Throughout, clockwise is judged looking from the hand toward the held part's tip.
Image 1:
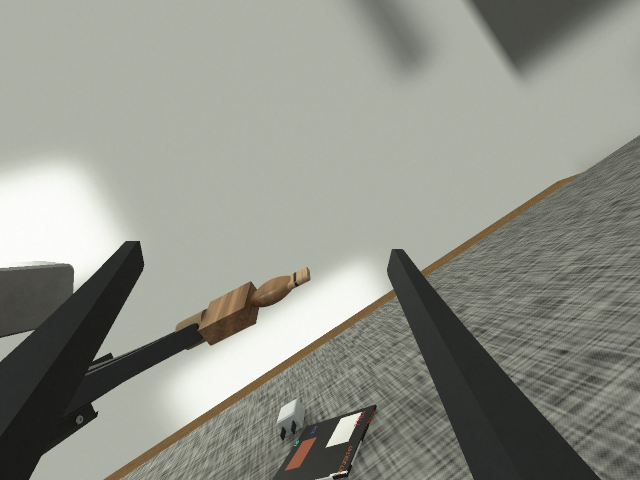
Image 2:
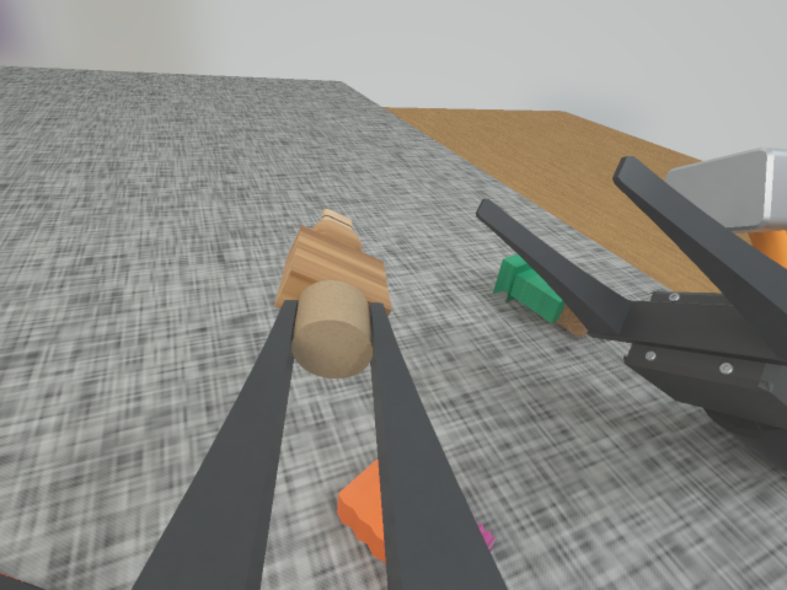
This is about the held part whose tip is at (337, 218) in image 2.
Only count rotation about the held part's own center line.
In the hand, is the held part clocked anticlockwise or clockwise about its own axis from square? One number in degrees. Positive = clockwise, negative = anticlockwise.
23
